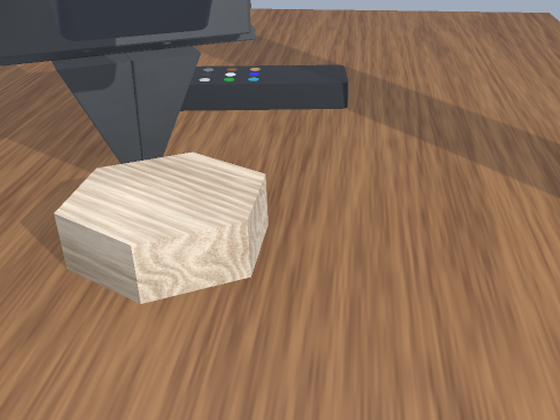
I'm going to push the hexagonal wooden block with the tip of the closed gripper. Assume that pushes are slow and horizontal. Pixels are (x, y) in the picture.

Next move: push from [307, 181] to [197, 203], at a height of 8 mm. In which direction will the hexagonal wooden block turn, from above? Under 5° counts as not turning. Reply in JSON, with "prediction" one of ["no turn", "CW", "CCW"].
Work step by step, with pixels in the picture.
In the picture, it goes mostly left.
The center of mass is at [169, 219]. Projected to the push's height, it's at [170, 228].
The push's line passes above the center of mass.
Pushing left, above the center of mass, turns it counterclockwise.
Answer: {"prediction": "CCW"}
